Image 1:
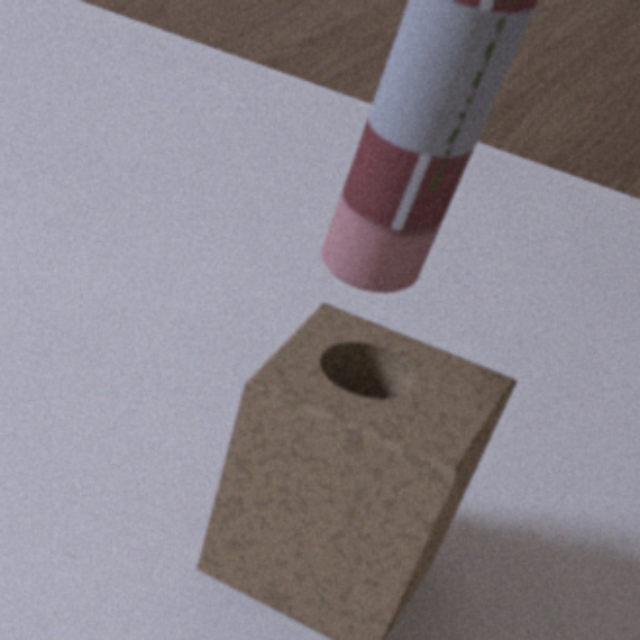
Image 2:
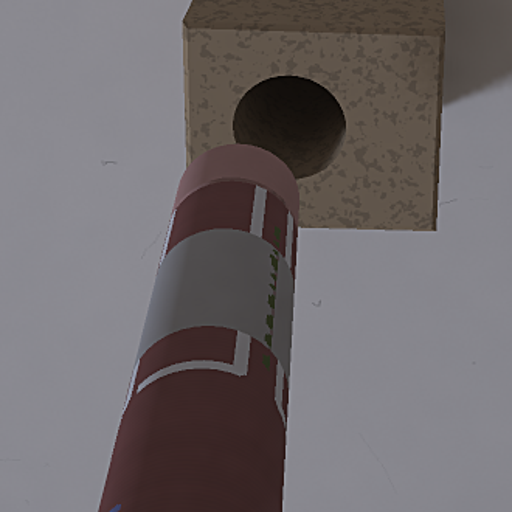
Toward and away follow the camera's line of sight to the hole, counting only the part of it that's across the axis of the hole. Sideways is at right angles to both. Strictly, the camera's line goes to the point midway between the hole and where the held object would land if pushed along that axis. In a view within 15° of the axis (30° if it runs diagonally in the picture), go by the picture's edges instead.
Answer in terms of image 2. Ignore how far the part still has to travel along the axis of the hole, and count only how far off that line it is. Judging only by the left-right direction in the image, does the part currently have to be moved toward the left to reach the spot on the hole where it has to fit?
No
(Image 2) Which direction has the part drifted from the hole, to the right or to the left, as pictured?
It has drifted to the left.
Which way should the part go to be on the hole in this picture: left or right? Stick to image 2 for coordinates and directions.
right
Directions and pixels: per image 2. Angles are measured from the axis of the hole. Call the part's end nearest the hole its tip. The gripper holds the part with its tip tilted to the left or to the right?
The tip is tilted to the left.
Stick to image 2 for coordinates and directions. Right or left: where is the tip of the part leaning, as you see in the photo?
left
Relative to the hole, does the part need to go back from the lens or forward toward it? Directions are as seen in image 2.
Forward toward the lens, 2.6 mm.
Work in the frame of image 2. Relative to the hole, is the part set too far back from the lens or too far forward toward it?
Too far back from the lens, 2.6 mm.
